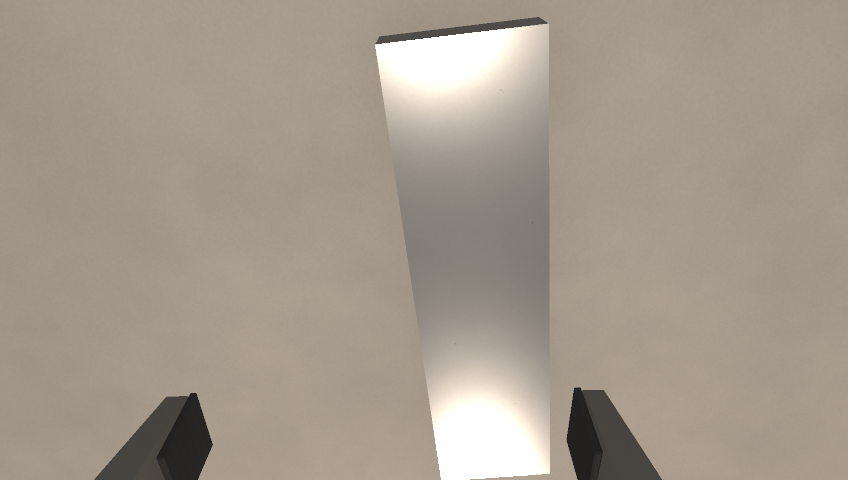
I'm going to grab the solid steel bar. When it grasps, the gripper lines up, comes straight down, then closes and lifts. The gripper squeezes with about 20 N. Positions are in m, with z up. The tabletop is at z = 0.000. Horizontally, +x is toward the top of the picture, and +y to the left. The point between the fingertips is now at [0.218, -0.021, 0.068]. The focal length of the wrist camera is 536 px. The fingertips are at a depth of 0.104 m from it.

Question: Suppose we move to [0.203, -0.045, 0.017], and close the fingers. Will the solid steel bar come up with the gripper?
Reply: No.
